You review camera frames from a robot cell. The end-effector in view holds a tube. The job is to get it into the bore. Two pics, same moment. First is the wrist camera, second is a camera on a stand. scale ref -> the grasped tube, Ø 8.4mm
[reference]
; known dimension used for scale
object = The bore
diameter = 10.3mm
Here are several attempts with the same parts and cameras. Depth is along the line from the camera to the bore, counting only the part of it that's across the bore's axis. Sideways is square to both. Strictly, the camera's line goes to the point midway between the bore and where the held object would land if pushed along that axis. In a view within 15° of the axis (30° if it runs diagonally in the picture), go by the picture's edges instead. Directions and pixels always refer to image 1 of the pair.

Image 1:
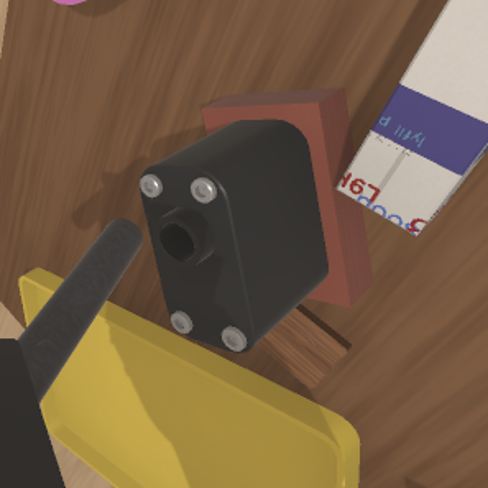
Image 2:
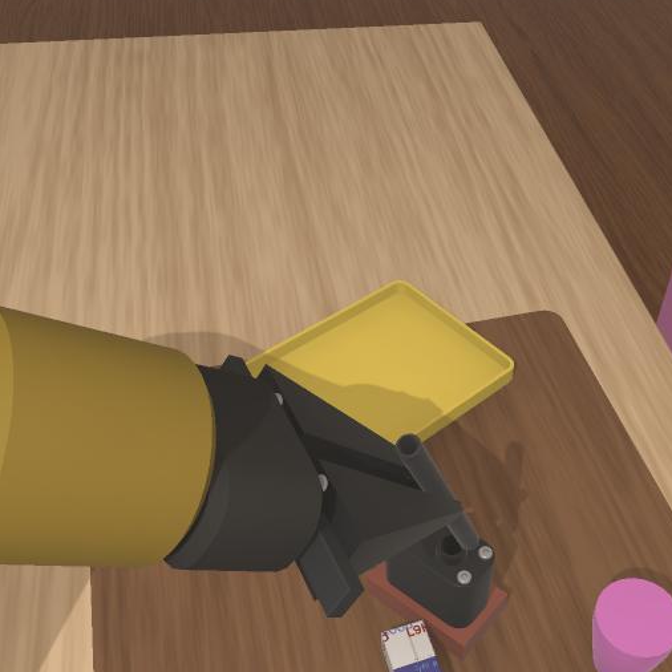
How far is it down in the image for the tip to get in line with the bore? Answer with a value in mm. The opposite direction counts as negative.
7.5

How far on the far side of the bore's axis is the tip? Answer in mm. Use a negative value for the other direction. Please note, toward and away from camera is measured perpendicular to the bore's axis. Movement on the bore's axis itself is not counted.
-10.9

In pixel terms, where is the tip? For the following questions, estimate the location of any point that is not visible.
[124, 235]

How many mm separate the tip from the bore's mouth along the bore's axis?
21.3 mm

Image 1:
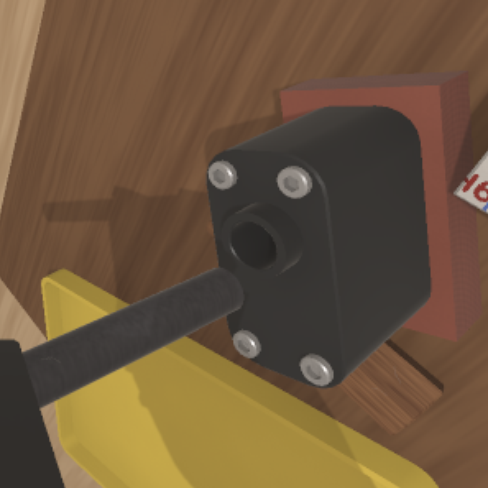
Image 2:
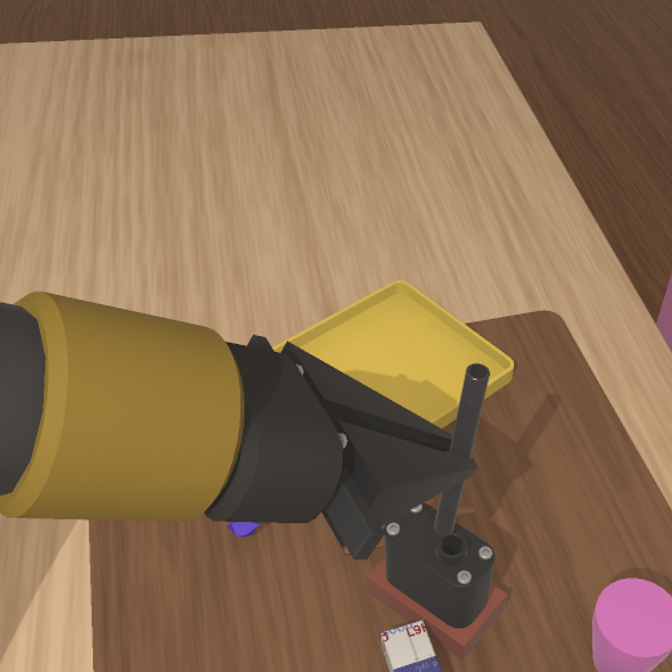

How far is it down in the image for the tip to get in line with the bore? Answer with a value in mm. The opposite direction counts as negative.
-4.0

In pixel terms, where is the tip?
[224, 289]

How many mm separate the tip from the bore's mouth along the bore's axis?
11.9 mm
